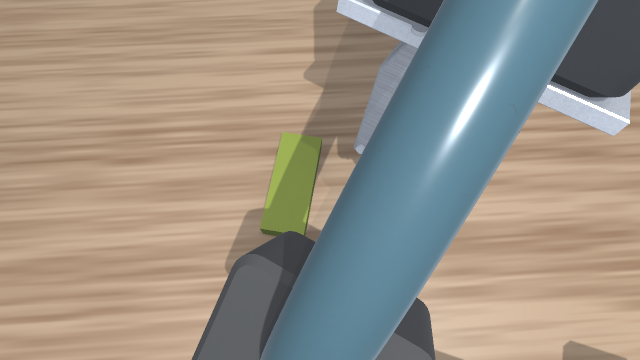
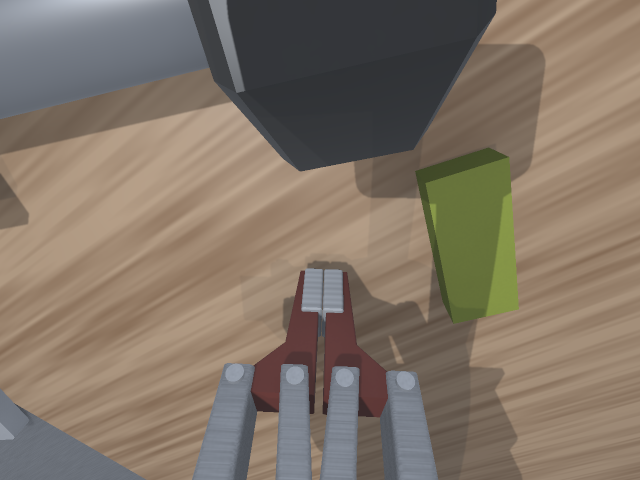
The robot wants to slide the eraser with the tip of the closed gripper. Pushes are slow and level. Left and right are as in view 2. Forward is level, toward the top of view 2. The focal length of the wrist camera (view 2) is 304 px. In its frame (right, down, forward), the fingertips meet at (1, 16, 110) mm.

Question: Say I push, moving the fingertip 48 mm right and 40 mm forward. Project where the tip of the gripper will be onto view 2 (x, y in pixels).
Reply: (486, 177)

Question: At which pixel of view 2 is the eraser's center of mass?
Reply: (469, 243)

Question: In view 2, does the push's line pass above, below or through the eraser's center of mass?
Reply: Above it

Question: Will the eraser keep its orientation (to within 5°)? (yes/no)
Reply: no

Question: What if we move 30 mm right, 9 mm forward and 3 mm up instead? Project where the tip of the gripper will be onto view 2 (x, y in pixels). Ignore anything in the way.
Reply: (413, 267)

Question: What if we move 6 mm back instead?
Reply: (323, 295)

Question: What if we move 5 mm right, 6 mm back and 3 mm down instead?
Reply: (335, 292)

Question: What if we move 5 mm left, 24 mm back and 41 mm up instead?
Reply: (301, 440)
